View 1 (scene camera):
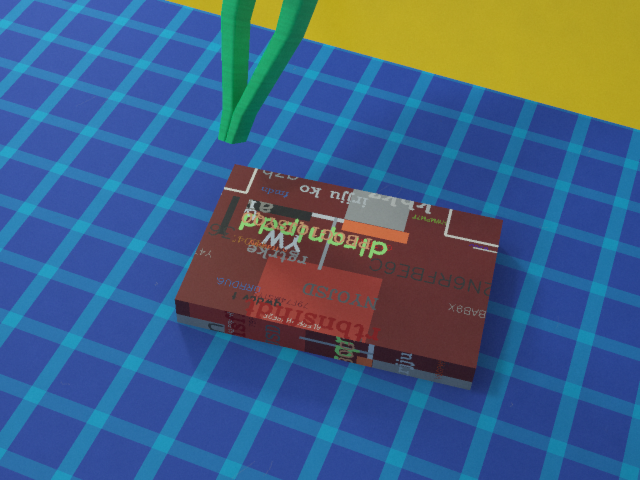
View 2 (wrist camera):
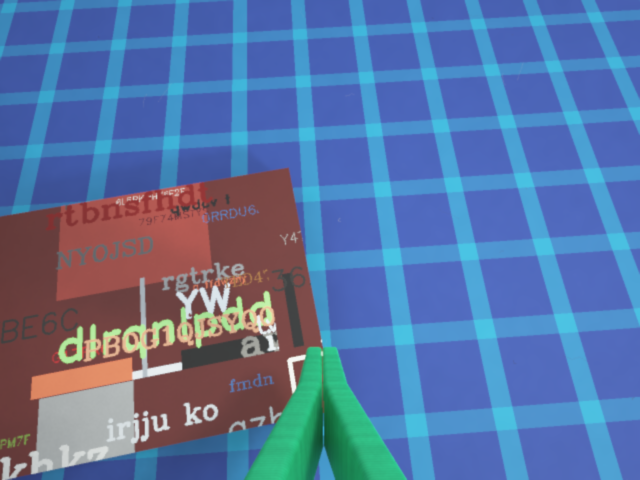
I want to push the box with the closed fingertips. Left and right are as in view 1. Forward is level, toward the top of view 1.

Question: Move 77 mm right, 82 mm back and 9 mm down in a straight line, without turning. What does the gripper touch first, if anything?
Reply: Nothing
